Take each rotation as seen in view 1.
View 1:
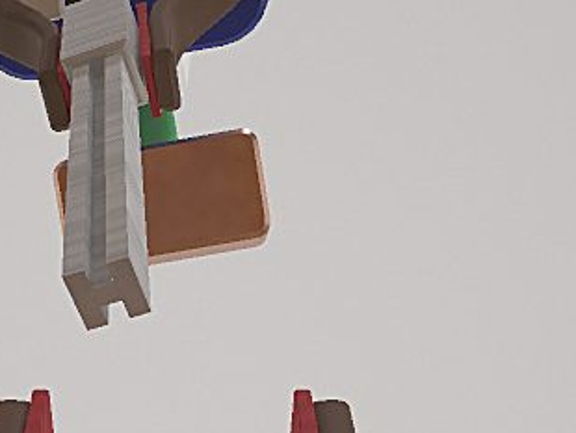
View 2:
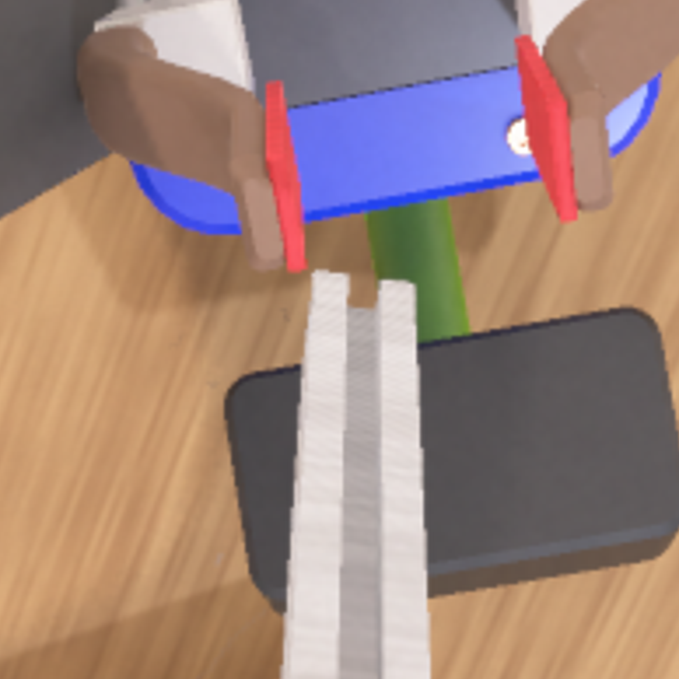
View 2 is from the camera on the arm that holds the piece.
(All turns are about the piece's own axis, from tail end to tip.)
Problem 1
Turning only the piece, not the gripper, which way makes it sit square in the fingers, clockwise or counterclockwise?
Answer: clockwise
